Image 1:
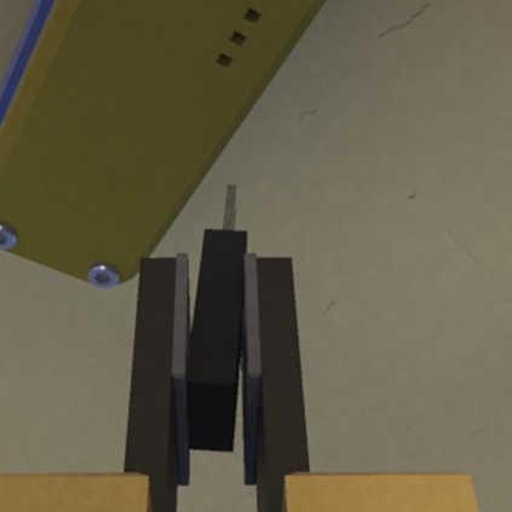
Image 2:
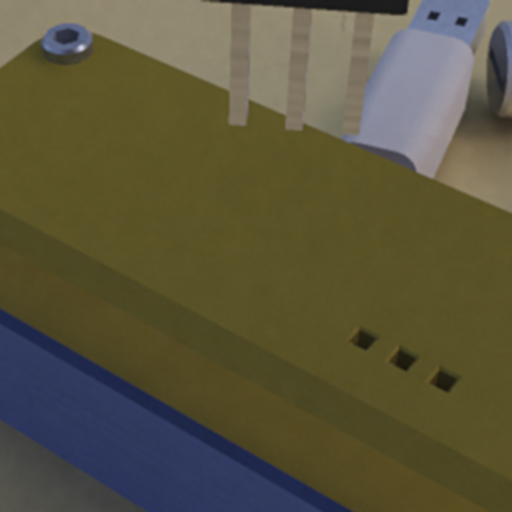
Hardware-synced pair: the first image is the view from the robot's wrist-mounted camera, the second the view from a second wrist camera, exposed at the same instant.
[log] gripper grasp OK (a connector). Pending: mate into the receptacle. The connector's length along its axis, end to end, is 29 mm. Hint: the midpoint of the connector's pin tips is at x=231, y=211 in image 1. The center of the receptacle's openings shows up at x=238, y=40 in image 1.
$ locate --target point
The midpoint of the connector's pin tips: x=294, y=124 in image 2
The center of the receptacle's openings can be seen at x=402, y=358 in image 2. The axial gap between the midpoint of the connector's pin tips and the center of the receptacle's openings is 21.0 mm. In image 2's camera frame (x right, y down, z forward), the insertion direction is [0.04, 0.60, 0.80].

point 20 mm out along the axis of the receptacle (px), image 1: x=232, y=143
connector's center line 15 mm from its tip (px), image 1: x=221, y=307
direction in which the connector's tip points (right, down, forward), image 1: [0.08, -0.76, 0.65]
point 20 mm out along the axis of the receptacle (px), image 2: x=438, y=147
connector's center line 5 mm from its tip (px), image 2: x=299, y=53
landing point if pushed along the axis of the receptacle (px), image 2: x=284, y=347
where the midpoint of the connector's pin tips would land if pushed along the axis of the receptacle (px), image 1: x=237, y=101
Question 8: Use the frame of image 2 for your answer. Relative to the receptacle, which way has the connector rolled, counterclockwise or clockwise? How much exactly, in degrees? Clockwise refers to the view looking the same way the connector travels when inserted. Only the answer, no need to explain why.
28 degrees counterclockwise
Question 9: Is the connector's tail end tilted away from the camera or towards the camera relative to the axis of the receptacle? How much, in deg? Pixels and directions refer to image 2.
2 degrees away
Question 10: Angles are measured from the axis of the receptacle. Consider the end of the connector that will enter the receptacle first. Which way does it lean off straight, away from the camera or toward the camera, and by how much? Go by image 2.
Toward the camera, 2°
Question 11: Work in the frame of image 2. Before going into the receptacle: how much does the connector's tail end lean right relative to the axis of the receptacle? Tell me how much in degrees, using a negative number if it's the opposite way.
+1
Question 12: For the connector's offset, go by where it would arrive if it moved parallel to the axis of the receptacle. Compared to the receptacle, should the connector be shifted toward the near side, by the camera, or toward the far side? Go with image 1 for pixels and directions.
Toward the near side, 8.9 mm.
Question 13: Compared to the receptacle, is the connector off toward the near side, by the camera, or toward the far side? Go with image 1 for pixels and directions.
Toward the far side, 8.9 mm.
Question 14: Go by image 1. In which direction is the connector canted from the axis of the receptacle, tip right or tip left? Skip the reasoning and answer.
right
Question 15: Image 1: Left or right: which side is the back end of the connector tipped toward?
Left
